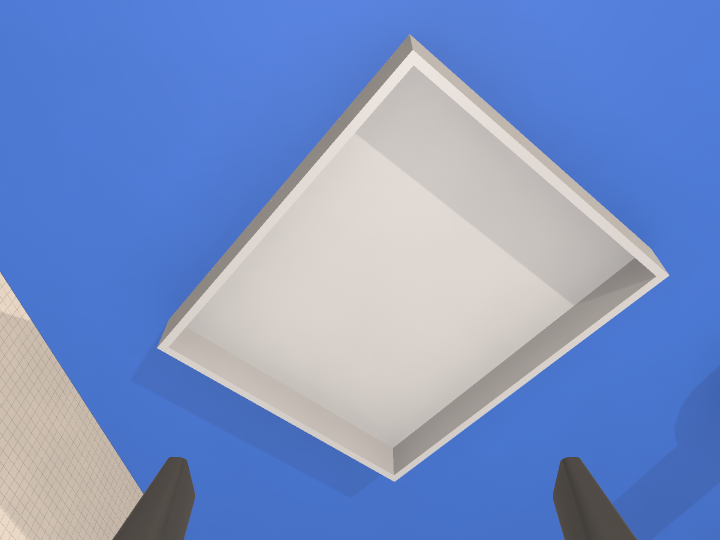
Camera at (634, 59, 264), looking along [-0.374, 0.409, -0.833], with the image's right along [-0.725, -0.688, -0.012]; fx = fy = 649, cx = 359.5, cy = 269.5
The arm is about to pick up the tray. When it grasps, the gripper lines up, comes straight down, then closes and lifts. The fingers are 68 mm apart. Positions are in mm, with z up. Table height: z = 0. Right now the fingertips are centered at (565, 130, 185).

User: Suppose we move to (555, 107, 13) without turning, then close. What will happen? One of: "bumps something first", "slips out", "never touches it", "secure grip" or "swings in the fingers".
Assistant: bumps something first

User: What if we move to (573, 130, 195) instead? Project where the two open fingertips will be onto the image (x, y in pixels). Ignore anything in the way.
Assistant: (140, 508) and (544, 508)
